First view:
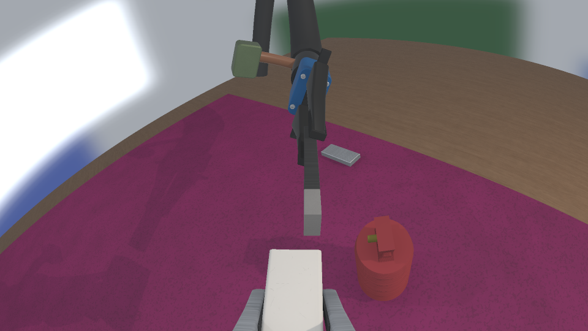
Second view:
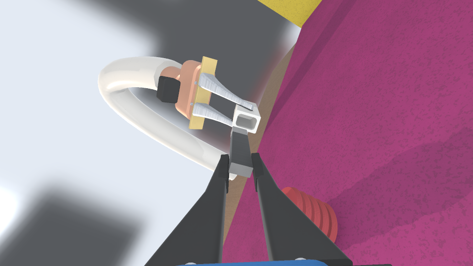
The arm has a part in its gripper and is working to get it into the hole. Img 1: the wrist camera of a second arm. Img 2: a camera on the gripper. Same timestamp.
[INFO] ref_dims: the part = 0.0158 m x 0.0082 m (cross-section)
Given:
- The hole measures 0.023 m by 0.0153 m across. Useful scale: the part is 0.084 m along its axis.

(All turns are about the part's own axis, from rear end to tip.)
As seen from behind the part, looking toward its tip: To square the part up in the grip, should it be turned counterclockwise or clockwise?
counterclockwise
